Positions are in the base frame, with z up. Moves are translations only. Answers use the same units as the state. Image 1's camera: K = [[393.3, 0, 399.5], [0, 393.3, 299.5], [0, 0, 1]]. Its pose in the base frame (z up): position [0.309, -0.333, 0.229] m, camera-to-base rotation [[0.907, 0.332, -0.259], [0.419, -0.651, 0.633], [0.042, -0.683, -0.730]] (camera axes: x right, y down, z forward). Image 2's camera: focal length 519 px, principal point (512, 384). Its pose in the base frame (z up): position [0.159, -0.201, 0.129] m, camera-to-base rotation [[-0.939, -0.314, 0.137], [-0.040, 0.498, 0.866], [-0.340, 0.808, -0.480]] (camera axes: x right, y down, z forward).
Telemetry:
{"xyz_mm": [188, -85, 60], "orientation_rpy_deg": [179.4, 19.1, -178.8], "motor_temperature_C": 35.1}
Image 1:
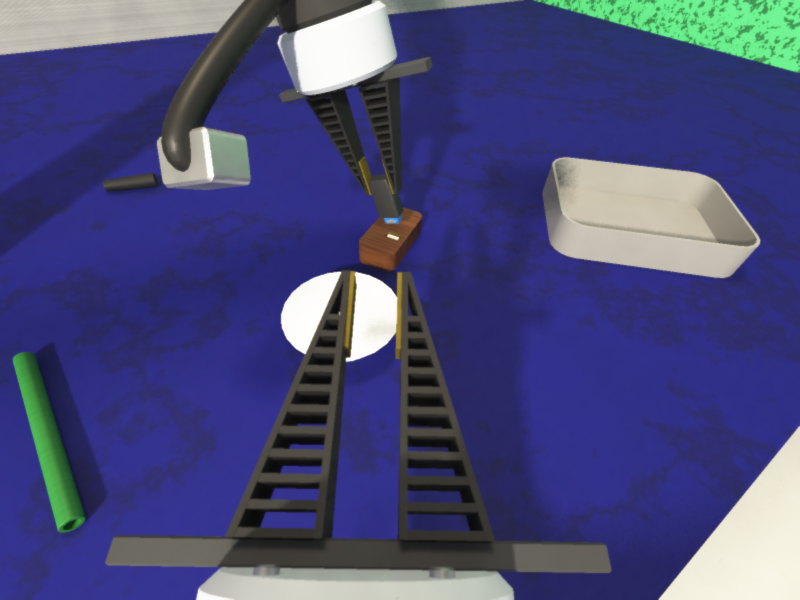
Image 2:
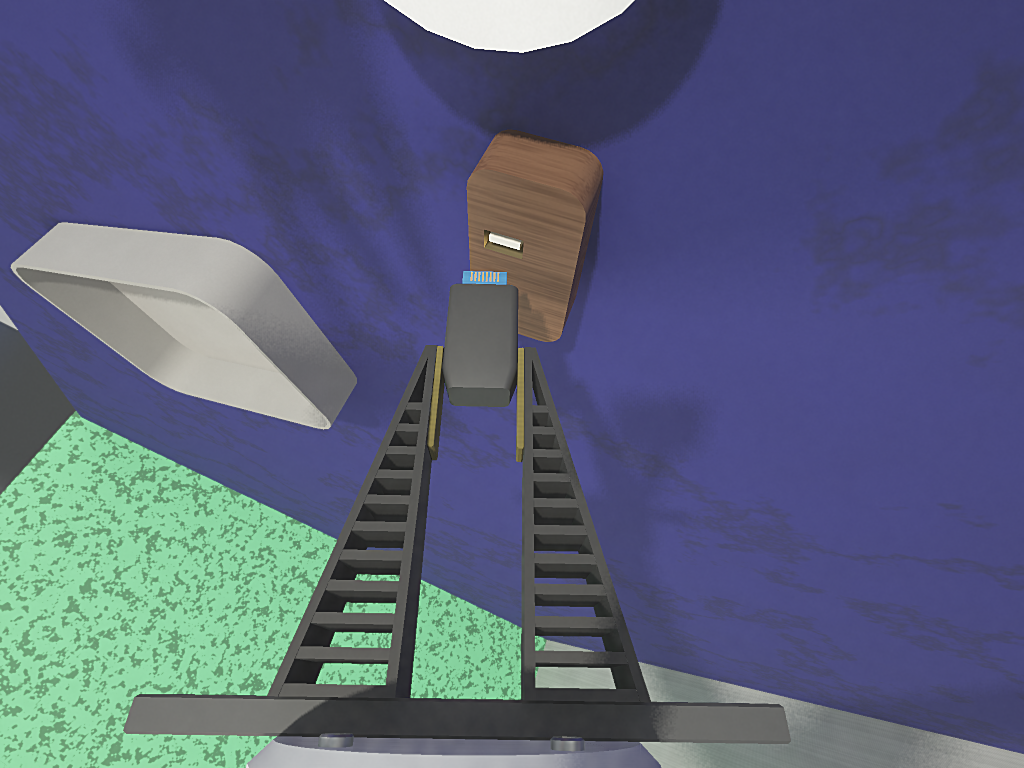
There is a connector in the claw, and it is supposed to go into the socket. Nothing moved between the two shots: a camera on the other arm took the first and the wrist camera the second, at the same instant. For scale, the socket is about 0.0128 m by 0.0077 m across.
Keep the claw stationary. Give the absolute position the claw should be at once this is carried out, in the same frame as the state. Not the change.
[188, -85, 60]
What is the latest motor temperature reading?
35.1 C
